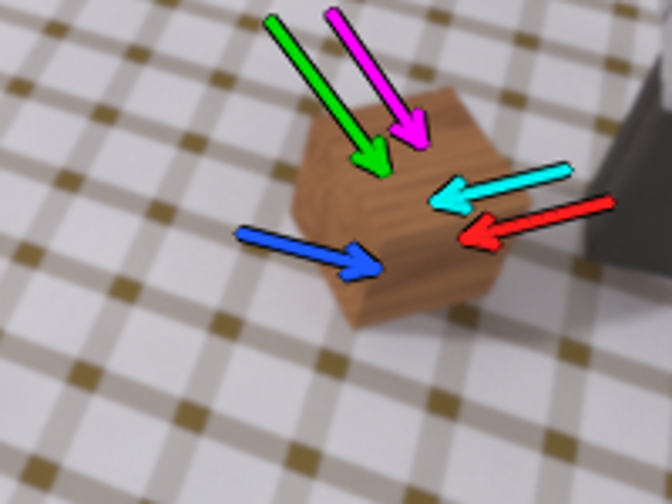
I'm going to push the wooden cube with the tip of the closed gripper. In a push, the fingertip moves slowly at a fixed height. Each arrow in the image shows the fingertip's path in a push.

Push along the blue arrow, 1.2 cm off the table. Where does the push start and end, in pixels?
From (241, 233) to (374, 268)

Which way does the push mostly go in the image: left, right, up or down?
right

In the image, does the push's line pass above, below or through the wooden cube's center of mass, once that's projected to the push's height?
Below it

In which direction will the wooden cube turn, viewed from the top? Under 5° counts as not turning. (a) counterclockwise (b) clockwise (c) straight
a
